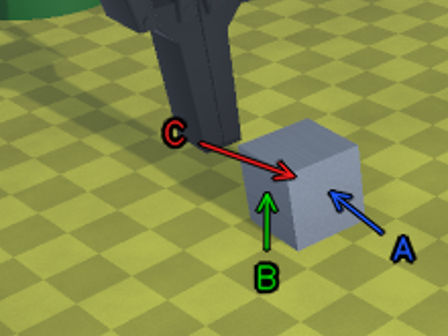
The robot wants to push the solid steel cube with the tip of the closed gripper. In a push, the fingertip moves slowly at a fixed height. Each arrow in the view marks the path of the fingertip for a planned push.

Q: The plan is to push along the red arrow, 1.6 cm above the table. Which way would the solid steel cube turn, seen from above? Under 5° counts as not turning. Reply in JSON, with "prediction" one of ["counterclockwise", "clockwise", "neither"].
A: {"prediction": "neither"}
